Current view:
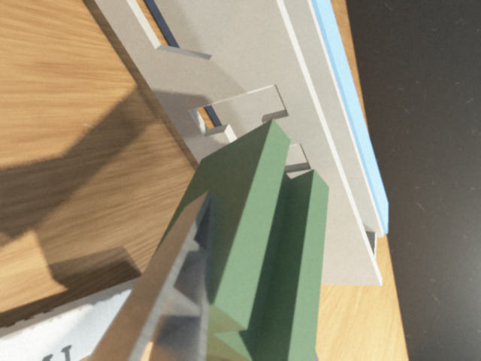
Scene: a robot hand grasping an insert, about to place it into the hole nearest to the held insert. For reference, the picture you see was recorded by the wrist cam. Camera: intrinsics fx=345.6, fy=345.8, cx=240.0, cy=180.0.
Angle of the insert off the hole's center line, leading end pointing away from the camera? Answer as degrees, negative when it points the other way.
+1

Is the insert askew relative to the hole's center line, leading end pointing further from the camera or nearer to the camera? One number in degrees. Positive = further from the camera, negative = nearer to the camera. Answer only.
+1

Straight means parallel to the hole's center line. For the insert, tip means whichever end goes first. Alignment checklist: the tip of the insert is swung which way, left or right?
left

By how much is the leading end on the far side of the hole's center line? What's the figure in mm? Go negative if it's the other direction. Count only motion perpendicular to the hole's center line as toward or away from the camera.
+4.8

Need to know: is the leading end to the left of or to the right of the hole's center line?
Right

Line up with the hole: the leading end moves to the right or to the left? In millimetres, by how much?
11.4 mm left

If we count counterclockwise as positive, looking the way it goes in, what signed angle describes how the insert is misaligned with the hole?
14°

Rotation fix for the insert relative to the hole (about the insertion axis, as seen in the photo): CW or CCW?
CW
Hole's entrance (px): [249, 140]
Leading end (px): [264, 172]
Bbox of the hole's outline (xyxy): [193, 90, 305, 179]
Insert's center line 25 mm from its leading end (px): [251, 215]
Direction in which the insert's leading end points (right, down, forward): [0.24, -0.67, 0.70]
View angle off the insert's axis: 43 degrees

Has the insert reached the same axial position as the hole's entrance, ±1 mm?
No
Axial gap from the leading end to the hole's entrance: 10.4 mm
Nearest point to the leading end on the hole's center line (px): [242, 154]
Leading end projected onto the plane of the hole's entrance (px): [270, 157]
